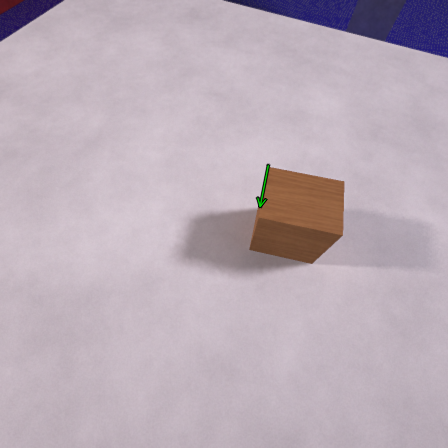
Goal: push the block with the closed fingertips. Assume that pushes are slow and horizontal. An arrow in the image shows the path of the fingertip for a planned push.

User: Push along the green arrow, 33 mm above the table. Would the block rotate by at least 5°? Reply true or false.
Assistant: true
